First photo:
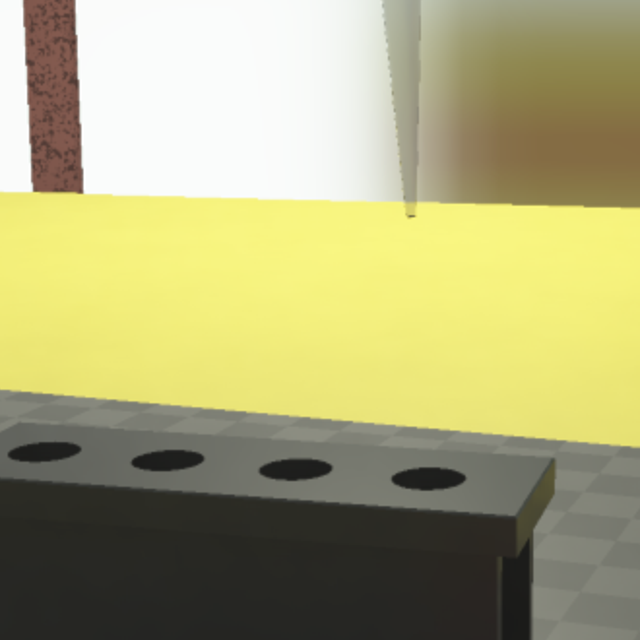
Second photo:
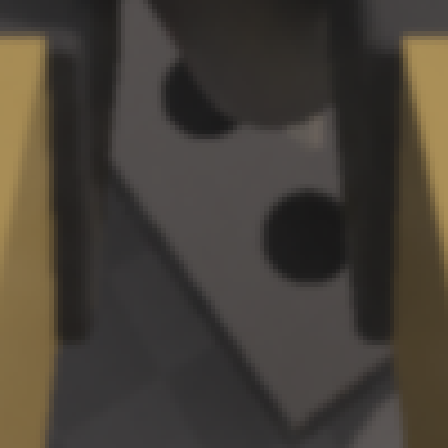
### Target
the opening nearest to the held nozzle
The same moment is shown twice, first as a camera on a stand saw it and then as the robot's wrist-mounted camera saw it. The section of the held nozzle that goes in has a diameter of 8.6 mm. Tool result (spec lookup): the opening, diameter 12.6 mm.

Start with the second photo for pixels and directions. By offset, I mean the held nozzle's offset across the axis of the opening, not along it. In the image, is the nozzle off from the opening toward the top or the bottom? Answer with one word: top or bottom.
top
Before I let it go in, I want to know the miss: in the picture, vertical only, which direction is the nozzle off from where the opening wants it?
Up
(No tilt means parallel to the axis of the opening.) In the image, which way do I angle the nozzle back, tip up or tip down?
Tip down
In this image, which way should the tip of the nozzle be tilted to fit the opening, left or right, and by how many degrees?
Left, 5 degrees
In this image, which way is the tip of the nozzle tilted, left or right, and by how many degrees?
Right, 5 degrees
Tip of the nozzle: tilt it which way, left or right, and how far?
5° to the left
